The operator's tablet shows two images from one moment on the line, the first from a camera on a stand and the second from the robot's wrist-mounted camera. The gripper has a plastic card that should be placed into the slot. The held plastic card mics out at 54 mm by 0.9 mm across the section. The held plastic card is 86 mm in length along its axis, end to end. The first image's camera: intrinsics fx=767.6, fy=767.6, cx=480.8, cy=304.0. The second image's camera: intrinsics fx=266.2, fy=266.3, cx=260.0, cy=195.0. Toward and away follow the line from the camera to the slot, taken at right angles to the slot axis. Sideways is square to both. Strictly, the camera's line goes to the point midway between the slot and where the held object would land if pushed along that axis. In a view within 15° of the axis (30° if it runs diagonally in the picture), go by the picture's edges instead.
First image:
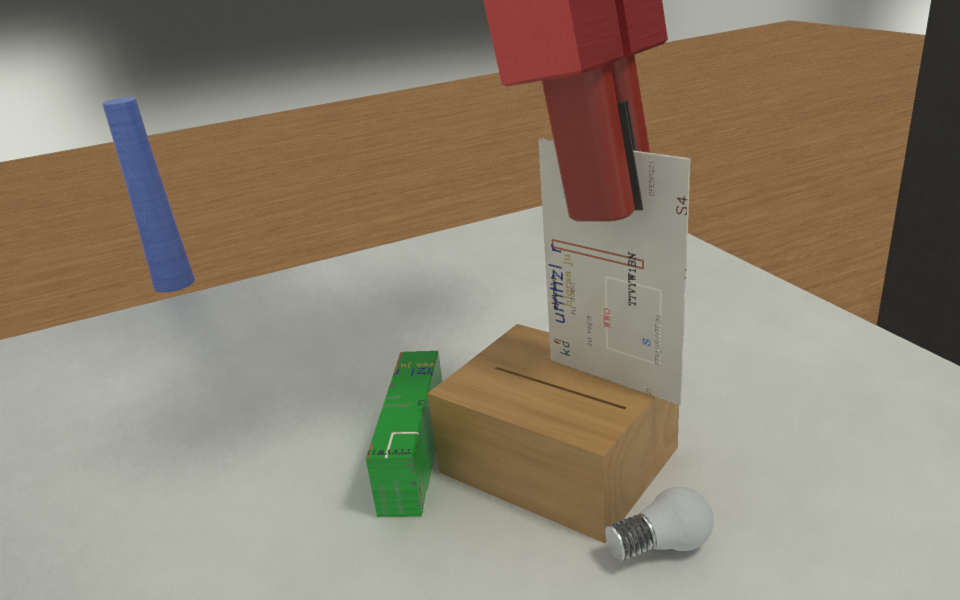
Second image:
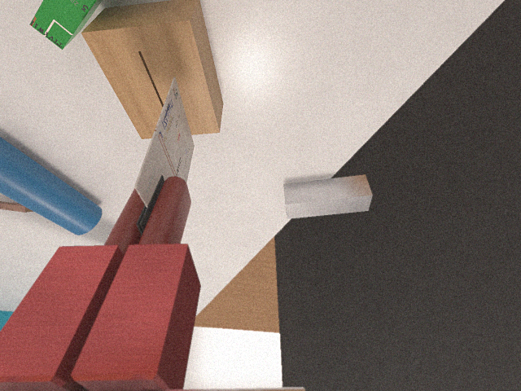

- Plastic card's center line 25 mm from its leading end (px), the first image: x=611, y=320
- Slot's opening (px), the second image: x=158, y=95
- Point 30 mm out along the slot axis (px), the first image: x=553, y=313
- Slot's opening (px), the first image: x=557, y=387
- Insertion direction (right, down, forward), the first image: [0.09, 0.88, 0.46]
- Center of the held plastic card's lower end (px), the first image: x=612, y=381
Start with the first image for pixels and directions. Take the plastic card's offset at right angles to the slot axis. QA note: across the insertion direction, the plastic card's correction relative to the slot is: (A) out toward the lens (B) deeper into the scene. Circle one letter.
A
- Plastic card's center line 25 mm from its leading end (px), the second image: x=179, y=139
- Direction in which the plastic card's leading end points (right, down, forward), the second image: [-0.01, -0.79, 0.61]
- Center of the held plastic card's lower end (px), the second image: x=185, y=115
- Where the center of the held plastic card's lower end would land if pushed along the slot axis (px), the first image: x=612, y=381
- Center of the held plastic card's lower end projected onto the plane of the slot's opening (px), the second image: x=185, y=114
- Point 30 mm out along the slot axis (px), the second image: x=146, y=125
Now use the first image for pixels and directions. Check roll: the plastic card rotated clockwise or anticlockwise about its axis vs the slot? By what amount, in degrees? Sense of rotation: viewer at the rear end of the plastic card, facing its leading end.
4.3° clockwise
